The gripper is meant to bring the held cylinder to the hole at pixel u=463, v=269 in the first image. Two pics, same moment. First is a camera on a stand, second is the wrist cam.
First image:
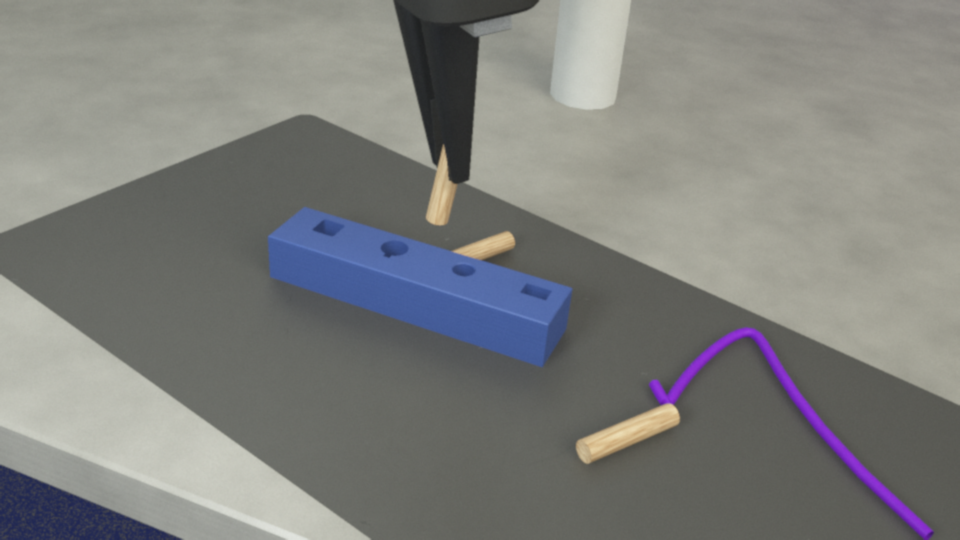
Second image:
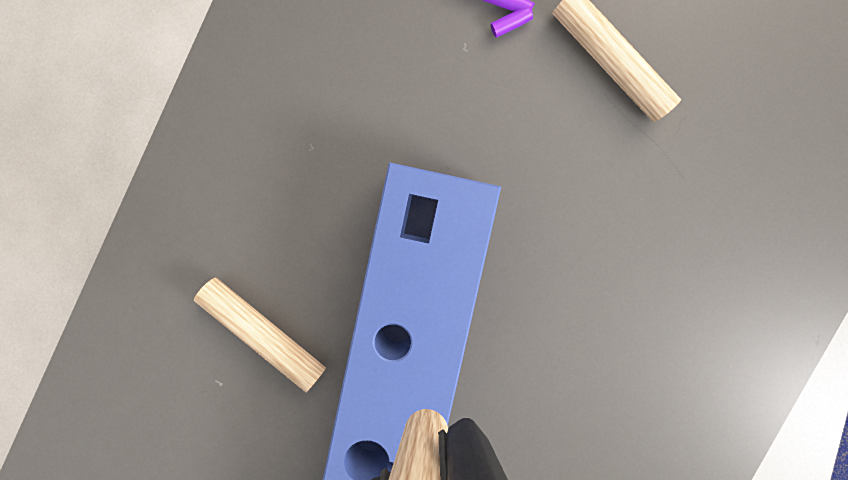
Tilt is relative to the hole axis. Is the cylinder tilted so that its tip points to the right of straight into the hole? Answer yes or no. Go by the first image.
no
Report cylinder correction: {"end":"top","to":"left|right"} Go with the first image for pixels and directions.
{"end":"top","to":"left"}
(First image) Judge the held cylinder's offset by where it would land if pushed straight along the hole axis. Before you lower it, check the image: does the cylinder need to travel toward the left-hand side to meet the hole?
No
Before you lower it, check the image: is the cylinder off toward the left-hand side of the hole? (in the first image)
Yes
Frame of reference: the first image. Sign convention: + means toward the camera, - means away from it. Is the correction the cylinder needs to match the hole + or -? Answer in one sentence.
The correction is -.
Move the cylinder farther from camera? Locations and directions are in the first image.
Yes
